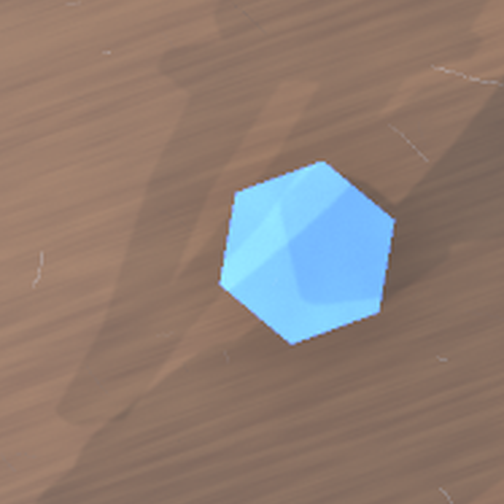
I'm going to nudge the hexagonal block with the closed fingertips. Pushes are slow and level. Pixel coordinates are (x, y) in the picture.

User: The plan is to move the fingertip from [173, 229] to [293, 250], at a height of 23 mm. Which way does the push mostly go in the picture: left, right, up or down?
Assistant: right

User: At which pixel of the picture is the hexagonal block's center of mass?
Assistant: [306, 252]

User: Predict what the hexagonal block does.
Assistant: It slides along with almost no turn.
